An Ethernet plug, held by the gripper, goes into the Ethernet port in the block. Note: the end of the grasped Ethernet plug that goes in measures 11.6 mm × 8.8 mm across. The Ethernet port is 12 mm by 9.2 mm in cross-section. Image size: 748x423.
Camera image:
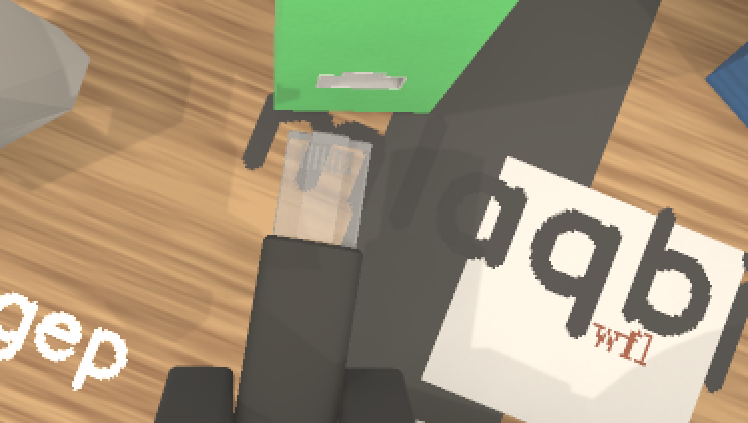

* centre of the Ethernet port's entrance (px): (360, 82)
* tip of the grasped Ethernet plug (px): (329, 140)
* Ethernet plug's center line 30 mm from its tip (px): (295, 351)

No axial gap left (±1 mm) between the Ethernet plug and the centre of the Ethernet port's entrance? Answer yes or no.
no
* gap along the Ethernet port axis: 10 mm
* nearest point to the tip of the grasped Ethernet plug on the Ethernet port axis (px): (360, 147)
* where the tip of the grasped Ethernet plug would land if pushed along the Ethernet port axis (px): (330, 72)

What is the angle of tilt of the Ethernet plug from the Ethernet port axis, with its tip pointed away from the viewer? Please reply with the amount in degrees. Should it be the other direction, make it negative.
1

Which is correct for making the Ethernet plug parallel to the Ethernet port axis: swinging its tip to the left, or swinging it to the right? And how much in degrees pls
left, 8 degrees

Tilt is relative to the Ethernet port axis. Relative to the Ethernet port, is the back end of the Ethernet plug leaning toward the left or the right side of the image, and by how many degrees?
Toward the left side, 8 degrees

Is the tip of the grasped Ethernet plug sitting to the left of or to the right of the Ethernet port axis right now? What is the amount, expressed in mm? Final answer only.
left, 4 mm

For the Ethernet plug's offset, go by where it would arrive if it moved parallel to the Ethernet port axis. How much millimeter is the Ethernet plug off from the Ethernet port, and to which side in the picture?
4 mm to the left

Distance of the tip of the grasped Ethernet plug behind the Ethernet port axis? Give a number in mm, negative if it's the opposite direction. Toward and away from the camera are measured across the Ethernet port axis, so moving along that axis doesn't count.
-6

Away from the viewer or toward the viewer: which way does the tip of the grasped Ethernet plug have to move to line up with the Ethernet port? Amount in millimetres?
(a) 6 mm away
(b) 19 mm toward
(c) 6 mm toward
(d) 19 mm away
a

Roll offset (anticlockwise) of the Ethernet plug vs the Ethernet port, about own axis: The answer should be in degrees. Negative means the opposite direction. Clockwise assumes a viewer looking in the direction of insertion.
1
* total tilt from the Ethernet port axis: 9 degrees
